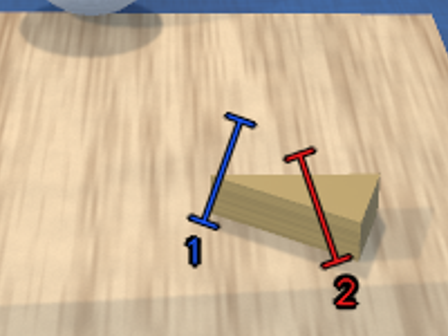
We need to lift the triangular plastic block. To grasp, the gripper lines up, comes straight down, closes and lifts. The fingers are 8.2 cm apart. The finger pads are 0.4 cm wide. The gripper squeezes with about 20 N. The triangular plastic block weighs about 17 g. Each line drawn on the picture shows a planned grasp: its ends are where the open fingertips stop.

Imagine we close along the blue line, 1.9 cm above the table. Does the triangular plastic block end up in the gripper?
No
